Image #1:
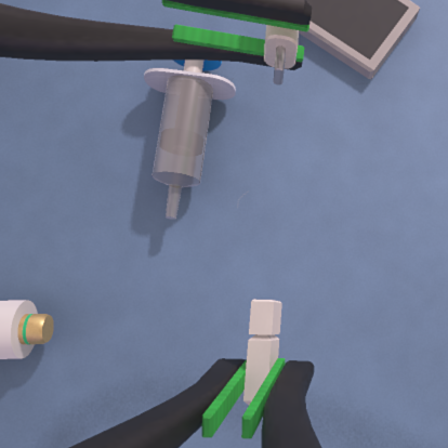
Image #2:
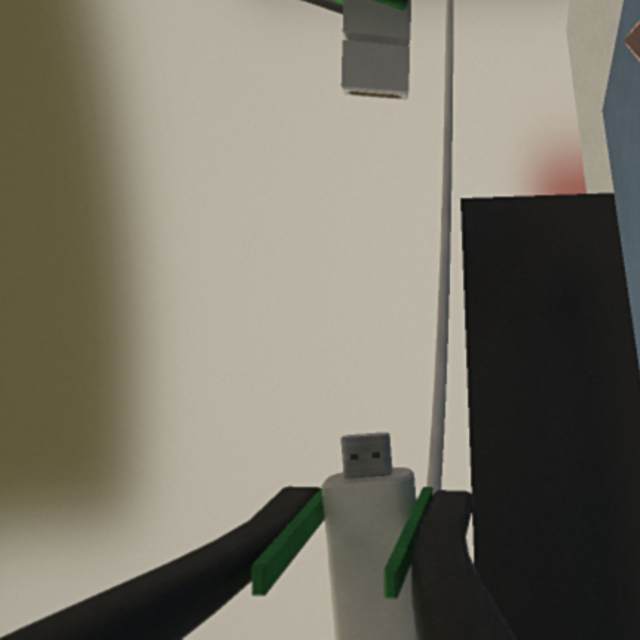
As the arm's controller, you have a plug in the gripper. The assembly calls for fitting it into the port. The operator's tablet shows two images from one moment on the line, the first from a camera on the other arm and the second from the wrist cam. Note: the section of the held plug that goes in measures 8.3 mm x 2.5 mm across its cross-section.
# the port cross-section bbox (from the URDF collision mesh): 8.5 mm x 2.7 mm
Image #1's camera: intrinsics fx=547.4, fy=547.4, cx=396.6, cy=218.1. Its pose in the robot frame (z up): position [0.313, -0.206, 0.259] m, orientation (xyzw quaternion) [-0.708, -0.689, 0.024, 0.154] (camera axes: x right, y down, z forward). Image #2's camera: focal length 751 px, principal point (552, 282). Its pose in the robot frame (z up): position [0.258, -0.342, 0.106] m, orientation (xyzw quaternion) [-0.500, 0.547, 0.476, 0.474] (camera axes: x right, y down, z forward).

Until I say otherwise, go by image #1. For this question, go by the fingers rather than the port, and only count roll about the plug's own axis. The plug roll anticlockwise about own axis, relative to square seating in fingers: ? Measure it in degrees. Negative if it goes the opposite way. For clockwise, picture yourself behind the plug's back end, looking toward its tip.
0.0
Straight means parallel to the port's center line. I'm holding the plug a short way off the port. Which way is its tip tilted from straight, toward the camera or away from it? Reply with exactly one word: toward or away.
toward
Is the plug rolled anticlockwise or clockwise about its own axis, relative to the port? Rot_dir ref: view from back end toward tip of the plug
Anticlockwise
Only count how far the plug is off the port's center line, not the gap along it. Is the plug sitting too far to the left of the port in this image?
Yes
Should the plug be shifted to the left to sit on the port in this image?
No
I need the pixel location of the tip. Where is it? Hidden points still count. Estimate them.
(278, 77)
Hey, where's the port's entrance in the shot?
(267, 300)
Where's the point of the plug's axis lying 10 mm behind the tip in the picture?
(281, 44)
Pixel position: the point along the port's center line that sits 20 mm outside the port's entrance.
(273, 219)
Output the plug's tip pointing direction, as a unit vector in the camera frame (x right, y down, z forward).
[-0.01, 0.96, -0.28]
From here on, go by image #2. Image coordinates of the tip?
(365, 434)
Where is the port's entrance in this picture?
(375, 94)
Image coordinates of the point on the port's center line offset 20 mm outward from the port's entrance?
(371, 212)
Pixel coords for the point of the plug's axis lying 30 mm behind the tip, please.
(378, 608)
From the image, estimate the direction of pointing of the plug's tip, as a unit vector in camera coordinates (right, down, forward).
[-0.07, -1.00, -0.03]
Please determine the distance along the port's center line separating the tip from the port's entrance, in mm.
57.8 mm
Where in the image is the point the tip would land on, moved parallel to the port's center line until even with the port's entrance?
(374, 92)
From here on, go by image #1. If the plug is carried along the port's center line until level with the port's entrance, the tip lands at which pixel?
(261, 300)
